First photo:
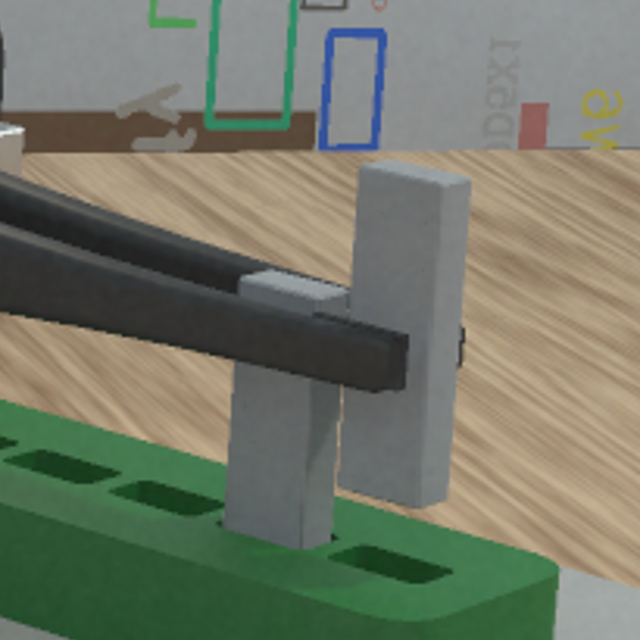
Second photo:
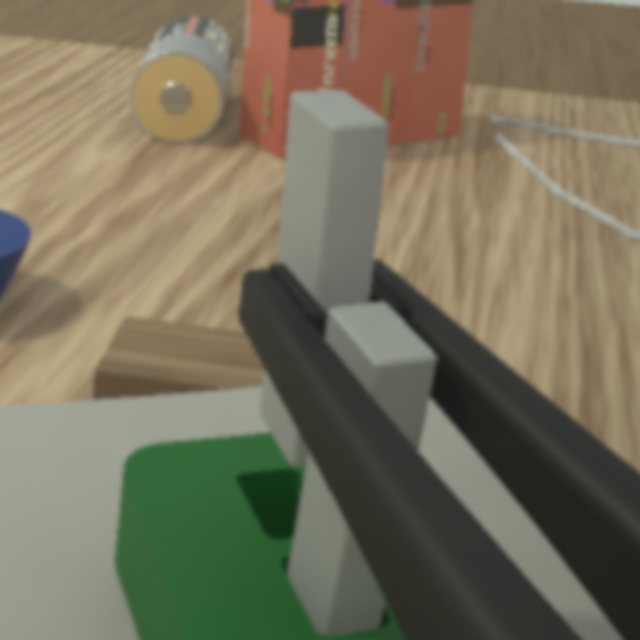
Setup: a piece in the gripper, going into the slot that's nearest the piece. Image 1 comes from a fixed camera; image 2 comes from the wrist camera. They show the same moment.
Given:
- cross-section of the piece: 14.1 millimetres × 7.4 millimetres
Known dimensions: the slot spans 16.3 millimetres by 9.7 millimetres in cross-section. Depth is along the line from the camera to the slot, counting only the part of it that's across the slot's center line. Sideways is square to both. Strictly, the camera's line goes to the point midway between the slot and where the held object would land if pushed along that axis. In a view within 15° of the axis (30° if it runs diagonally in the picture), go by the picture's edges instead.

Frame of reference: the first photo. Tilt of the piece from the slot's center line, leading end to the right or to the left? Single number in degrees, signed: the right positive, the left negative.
0.2

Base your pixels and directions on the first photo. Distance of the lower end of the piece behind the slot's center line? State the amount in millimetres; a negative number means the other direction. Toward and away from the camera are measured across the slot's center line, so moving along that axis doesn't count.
-1

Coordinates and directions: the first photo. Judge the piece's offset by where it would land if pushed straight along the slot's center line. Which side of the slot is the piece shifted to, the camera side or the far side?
The camera side, 1 mm.
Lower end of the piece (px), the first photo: (392, 494)
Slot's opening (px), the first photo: (390, 564)
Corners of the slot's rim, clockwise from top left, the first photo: (321, 557), (364, 543), (459, 571), (417, 586)
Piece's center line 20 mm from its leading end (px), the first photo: (402, 352)
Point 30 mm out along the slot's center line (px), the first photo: (406, 353)
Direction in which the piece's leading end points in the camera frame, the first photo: [-0.08, 0.97, 0.25]
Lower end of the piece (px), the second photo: (300, 437)
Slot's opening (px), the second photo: (283, 502)
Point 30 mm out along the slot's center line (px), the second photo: (312, 302)
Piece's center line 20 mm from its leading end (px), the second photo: (319, 300)
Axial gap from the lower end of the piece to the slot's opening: 10 mm
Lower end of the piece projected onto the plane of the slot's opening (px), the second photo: (290, 501)
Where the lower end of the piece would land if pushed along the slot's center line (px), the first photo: (386, 565)

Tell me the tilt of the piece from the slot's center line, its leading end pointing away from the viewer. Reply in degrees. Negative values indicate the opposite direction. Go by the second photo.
0.7

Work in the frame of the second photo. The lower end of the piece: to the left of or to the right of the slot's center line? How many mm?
1 mm right
